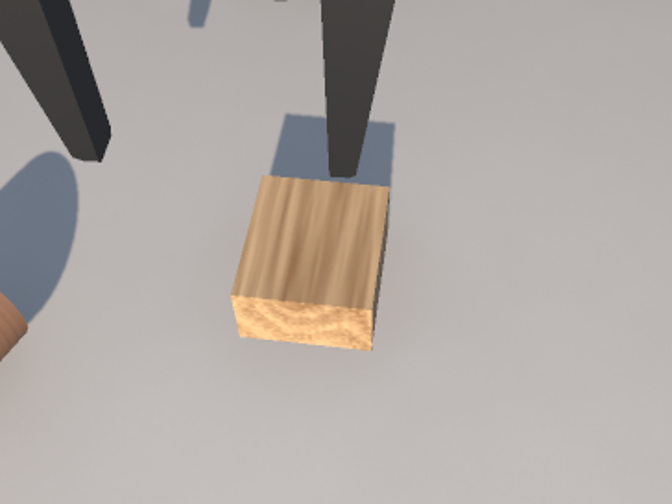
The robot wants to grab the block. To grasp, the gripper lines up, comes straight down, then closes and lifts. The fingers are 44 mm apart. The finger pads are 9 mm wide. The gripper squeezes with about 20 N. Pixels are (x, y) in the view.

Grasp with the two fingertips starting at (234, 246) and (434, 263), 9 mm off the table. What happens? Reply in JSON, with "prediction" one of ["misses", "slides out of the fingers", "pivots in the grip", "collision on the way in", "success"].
{"prediction": "success"}
